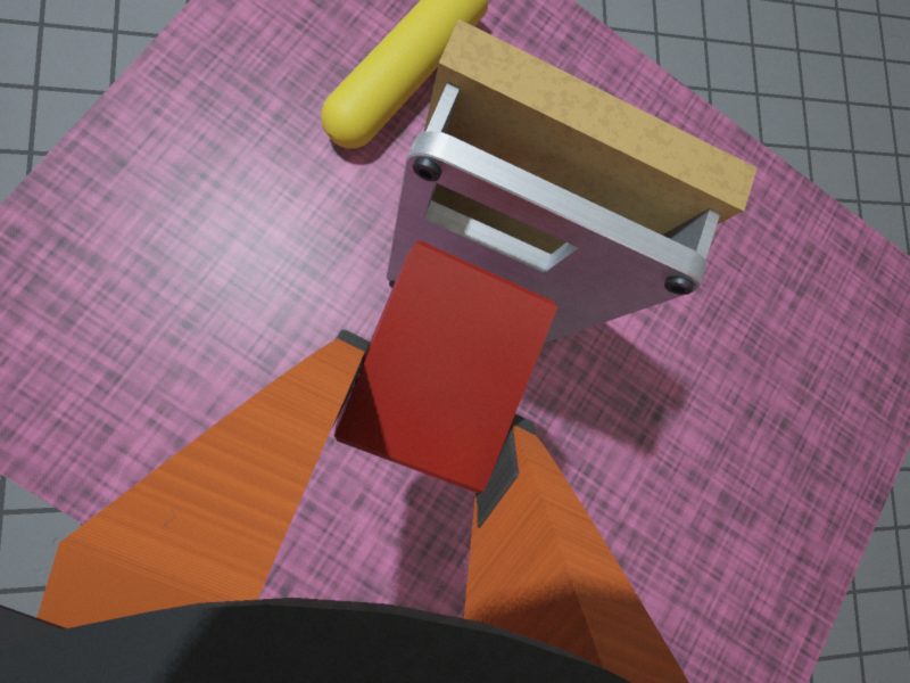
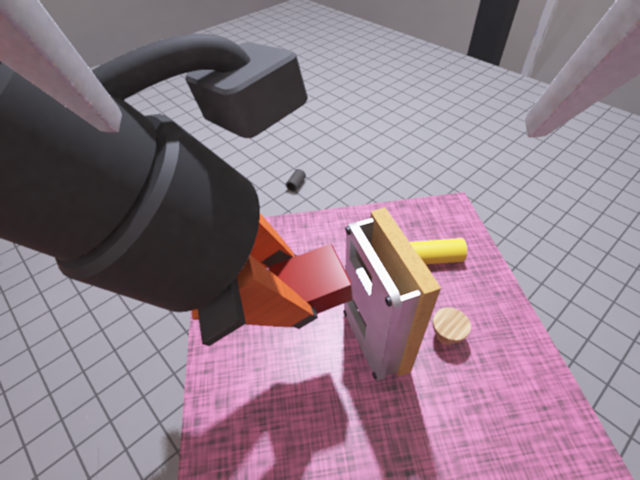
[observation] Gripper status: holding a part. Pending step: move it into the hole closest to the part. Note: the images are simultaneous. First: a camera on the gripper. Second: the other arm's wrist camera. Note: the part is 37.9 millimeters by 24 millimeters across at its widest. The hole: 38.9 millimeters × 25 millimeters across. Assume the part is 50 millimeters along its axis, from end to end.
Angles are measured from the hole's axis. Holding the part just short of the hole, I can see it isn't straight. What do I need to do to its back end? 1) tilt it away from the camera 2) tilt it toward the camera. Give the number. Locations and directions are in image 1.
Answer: 2
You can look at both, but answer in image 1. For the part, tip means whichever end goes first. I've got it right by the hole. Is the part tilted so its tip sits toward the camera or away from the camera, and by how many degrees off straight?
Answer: Tip toward the camera, 7°
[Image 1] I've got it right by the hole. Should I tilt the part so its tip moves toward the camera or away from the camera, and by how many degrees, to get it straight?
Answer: Tip away from the camera, 7°
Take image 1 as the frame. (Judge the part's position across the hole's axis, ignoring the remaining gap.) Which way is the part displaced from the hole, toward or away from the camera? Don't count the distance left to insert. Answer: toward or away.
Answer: toward
